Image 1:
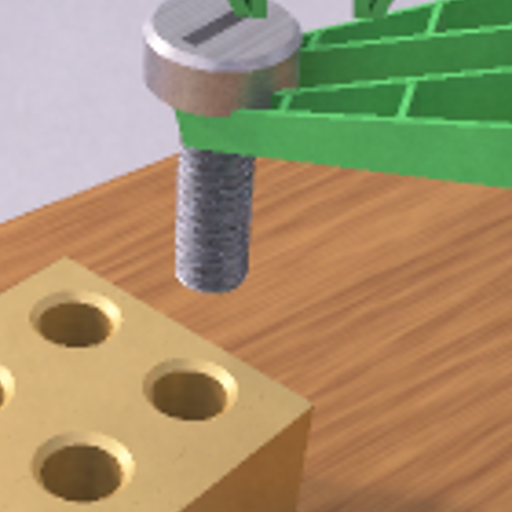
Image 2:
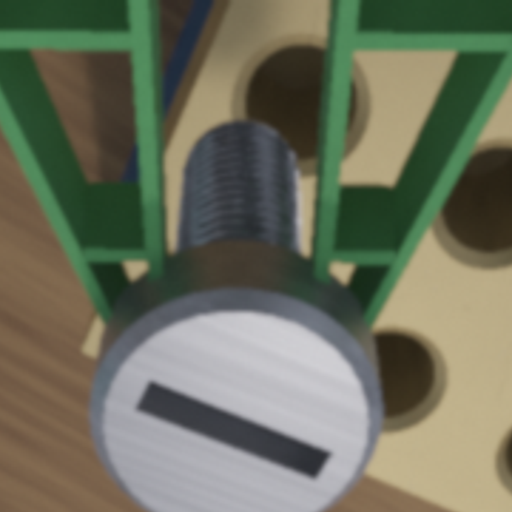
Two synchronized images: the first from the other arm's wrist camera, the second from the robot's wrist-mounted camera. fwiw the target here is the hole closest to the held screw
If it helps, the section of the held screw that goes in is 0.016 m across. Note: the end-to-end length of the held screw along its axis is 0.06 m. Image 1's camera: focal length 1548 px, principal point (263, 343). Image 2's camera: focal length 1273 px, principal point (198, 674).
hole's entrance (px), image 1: (190, 388)
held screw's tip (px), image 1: (211, 273)
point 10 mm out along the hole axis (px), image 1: (193, 354)
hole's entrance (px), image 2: (300, 108)
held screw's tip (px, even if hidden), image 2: (240, 175)
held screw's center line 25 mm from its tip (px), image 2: (238, 264)
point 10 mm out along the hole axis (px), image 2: (299, 133)
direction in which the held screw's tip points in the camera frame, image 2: [0.03, -0.71, 0.70]
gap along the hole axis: 26.5 mm
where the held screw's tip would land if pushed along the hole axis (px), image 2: (247, 106)
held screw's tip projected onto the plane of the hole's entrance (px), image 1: (200, 367)
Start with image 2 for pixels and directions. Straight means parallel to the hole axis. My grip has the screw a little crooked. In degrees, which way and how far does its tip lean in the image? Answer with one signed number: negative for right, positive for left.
2°
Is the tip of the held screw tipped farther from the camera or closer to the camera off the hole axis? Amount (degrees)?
2° closer
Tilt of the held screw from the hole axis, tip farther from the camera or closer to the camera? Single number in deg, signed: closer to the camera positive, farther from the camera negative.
2
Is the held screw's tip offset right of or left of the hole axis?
left
